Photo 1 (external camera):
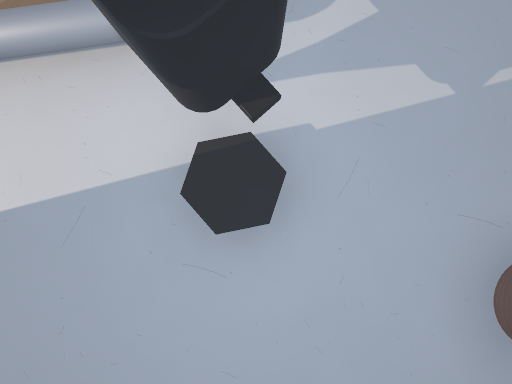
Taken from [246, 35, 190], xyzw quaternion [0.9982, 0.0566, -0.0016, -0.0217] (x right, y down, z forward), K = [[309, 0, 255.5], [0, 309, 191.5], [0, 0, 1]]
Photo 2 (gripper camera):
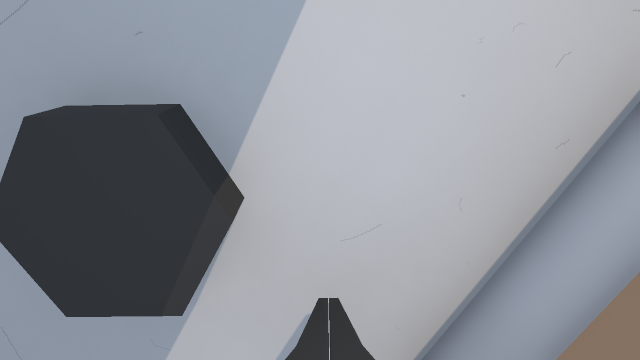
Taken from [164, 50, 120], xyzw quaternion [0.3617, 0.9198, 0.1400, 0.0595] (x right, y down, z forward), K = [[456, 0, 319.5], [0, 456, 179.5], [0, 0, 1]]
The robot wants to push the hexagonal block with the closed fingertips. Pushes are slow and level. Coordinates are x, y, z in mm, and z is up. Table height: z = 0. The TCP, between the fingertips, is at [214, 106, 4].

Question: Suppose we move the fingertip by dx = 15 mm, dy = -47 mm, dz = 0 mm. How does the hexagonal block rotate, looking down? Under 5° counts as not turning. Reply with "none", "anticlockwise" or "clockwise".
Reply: none
